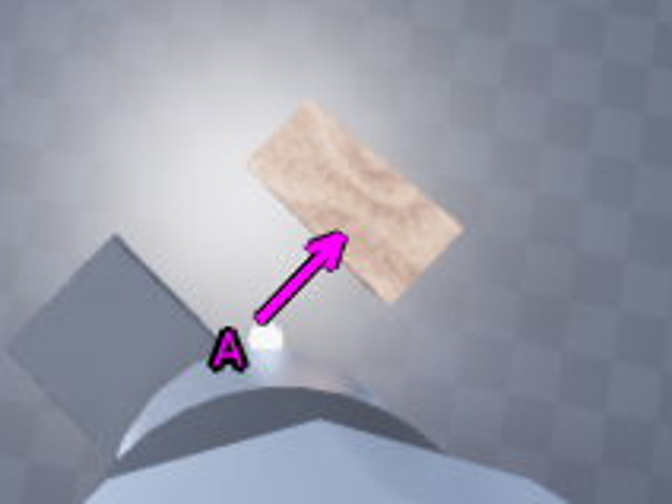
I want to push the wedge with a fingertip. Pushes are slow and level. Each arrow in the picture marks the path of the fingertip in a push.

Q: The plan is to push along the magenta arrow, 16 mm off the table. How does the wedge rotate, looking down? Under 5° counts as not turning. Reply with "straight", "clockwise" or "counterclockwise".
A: straight
